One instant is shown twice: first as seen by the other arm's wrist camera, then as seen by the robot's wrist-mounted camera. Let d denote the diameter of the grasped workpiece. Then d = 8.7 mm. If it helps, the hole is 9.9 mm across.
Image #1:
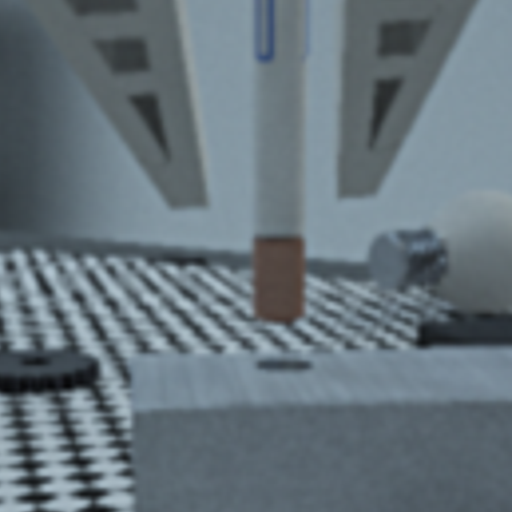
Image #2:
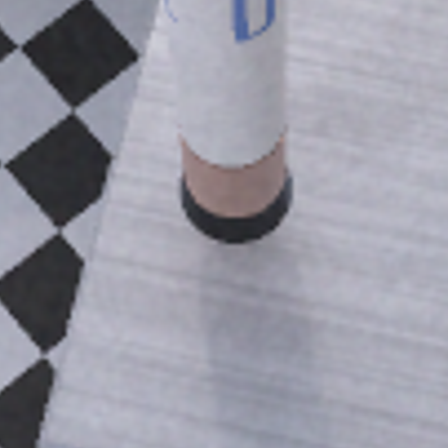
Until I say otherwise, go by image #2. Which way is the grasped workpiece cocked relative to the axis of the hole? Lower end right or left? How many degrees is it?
0°
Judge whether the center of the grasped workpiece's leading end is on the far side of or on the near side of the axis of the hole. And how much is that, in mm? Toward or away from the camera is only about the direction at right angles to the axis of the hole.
Near side, 1 mm
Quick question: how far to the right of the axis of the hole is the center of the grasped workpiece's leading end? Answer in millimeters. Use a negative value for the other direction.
0
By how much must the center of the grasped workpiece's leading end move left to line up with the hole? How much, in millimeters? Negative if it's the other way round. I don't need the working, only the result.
0
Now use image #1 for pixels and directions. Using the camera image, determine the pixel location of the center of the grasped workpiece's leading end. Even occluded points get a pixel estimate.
[278, 319]
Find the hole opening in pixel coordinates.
[283, 365]
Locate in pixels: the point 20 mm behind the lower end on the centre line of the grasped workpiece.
[279, 198]
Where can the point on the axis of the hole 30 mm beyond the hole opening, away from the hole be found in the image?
[285, 184]
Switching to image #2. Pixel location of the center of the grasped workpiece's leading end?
[235, 171]
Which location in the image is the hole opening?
[236, 189]
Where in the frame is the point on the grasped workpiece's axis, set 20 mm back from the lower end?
[230, 91]
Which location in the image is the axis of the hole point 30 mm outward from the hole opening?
[228, 67]
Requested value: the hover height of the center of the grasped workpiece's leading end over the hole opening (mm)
8 mm
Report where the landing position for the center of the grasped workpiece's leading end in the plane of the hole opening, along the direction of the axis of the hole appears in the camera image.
[237, 200]
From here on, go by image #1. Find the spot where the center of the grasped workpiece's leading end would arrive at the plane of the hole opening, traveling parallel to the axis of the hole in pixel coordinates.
[278, 365]
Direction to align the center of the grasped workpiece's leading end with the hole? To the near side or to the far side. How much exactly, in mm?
0 mm
